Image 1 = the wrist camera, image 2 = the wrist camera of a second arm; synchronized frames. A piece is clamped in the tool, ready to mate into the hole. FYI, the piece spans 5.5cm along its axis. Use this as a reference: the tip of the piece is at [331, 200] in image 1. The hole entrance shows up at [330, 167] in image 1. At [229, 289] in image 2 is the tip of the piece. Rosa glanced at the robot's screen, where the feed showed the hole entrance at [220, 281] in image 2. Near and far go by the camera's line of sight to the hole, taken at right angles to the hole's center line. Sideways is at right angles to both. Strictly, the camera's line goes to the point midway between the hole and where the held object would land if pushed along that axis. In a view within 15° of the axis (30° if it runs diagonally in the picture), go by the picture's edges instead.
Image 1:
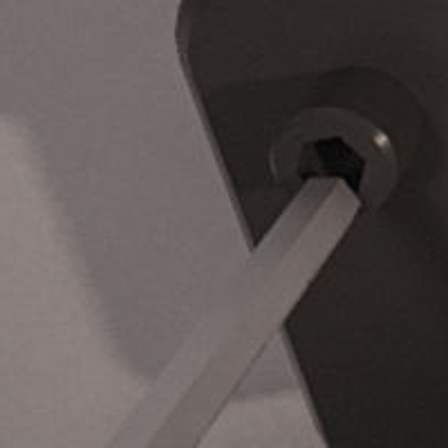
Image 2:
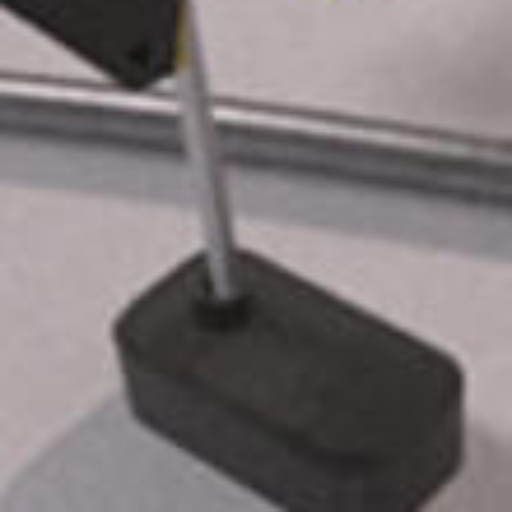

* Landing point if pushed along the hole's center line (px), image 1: [332, 197]
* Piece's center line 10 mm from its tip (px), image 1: [247, 315]

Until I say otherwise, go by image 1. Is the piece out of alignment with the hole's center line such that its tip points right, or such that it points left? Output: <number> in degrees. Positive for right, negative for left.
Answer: 2.0
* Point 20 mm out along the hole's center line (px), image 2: [201, 150]
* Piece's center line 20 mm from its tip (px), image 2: [205, 159]

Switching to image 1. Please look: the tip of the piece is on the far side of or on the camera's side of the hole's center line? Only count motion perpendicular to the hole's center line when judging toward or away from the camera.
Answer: Far side

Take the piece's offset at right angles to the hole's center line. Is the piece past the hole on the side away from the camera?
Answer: Yes
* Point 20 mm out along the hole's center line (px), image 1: [154, 425]

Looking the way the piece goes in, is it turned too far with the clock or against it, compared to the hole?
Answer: With it

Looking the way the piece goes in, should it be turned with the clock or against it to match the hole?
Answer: Against it
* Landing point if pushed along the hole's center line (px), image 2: [230, 290]
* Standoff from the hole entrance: 0.2 mm

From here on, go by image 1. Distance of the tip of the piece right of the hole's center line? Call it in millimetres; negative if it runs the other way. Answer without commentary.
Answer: 1.1

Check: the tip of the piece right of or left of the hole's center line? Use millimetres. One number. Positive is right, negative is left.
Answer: 1.1
